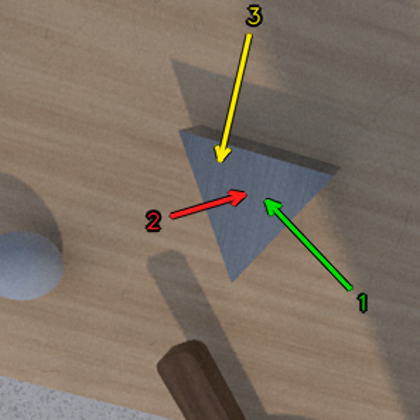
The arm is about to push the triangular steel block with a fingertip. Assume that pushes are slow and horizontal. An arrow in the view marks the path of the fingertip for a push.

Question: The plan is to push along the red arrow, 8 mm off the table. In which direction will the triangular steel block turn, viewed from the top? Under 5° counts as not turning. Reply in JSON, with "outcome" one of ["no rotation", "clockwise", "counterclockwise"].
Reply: {"outcome": "no rotation"}
